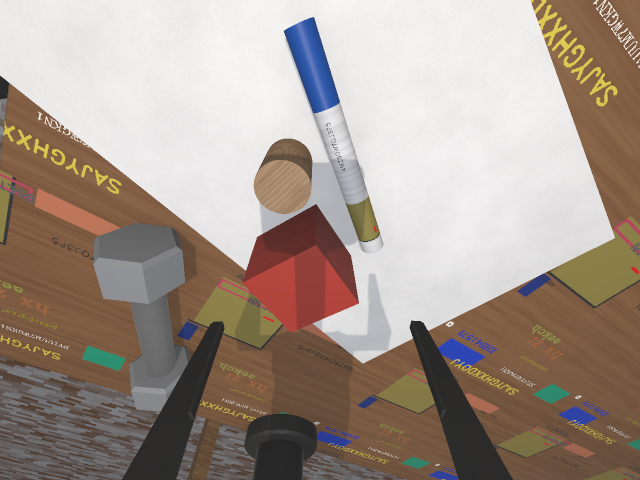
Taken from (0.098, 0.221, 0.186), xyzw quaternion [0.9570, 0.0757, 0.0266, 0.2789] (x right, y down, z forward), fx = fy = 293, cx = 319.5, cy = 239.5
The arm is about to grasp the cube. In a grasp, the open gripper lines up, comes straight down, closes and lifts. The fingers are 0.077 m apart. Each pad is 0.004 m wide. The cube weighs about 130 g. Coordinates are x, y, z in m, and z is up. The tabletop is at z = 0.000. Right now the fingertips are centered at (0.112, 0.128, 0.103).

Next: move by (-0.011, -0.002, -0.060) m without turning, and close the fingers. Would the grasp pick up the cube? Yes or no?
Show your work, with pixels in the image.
Open fingertips: (231, 245) and (363, 245)
Their height above the table: 0.043 m
Way in: clear.
The fingers overlap it by 0.009 m from their tips.
They only catch its edge, so the first finger pushes it aside.
Answer: No

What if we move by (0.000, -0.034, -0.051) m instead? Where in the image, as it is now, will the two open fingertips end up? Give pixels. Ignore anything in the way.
(246, 297) and (370, 297)

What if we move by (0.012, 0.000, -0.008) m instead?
(257, 313) and (431, 312)

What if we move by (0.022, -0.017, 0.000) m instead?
(274, 355) and (444, 354)

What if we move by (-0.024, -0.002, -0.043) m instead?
(199, 260) and (344, 259)

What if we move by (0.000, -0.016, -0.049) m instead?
(246, 278) and (378, 277)

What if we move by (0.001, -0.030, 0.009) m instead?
(221, 388) and (395, 386)

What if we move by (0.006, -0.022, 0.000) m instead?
(238, 358) and (408, 357)

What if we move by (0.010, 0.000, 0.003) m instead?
(248, 332) and (436, 331)
